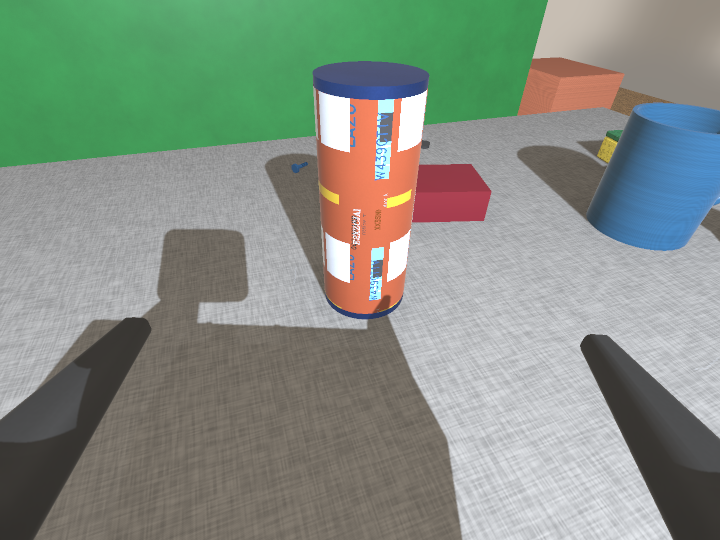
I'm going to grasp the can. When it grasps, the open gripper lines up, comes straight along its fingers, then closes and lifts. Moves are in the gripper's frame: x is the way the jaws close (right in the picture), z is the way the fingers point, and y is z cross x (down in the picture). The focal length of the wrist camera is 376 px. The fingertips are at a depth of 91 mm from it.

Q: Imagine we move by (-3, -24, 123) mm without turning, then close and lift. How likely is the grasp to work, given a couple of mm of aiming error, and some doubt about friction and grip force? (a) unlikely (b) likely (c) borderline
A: b

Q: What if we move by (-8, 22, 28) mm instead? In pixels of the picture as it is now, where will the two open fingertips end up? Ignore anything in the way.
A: (188, 308) and (498, 319)

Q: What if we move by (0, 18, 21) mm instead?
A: (200, 314) and (530, 327)

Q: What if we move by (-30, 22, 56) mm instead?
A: (159, 255) and (422, 264)

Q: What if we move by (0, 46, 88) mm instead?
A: (262, 259) and (471, 266)

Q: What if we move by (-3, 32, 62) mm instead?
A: (236, 268) and (482, 277)

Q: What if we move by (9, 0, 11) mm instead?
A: (201, 296) and (599, 311)

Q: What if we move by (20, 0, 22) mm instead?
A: (254, 270) and (620, 283)

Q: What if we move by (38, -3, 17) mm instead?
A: (313, 276) and (702, 289)
